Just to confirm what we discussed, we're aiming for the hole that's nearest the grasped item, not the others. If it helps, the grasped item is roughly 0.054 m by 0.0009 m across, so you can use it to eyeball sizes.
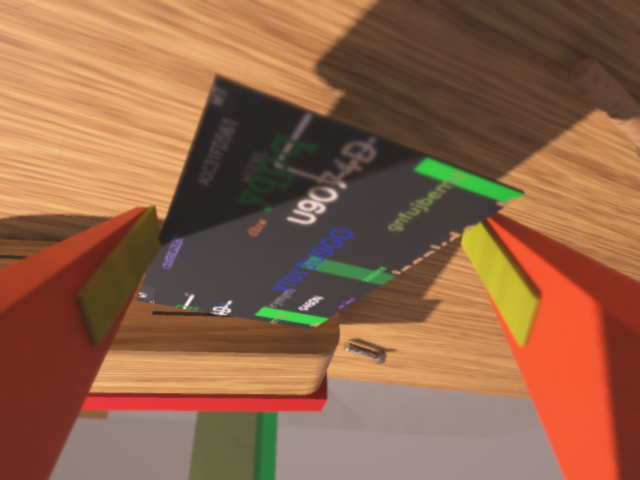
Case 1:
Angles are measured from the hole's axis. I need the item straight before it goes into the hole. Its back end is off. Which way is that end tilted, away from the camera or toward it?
Toward the camera.

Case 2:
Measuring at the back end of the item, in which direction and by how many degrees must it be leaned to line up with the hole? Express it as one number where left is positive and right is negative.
+19°

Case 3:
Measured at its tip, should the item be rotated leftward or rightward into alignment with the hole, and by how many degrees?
Rightward, 19°

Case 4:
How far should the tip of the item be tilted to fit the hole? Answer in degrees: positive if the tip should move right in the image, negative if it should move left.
+19°

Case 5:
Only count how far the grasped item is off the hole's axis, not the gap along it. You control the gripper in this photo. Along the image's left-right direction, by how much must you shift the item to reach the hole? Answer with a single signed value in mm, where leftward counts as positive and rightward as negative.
-1.7 mm

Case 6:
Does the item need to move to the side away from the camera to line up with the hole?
Yes
